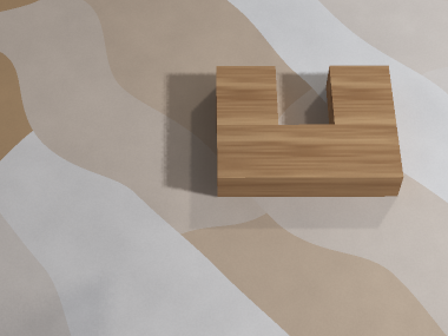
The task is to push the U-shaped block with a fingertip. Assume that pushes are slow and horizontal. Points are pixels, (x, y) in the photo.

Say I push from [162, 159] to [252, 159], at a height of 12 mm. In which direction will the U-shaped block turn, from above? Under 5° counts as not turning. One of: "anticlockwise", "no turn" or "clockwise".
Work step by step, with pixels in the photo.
In the photo, it goes mostly right.
The center of mass is at [305, 135].
The push's line passes below the center of mass.
Pushing right, below the center of mass, turns it counterclockwise.
Answer: anticlockwise
